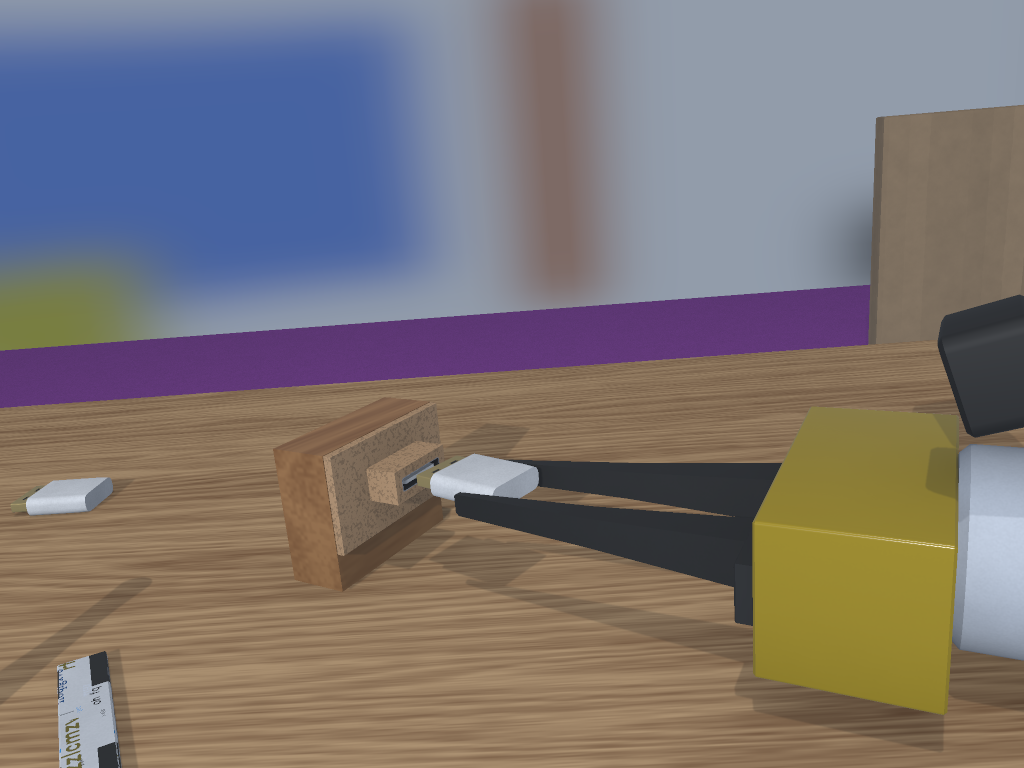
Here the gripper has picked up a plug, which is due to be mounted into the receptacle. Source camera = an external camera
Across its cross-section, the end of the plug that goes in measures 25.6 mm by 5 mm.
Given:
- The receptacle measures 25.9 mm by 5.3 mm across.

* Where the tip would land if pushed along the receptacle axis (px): (426, 468)

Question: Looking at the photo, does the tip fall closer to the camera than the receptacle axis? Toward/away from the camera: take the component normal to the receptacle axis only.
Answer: No

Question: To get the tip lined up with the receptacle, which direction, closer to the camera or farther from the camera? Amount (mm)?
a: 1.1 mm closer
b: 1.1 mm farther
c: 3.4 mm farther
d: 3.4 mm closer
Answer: d
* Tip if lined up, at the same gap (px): (432, 475)

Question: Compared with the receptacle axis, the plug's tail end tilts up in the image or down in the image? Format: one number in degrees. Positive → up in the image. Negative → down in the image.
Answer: -4

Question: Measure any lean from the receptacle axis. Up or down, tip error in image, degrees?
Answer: Up 4°
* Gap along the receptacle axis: 5.5 mm
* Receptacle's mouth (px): (421, 473)
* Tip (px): (437, 470)

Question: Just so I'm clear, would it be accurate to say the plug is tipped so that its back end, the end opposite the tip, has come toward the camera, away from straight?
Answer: Yes

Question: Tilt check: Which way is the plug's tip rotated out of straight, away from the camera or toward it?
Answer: The tip is rotated 7° away from the camera.
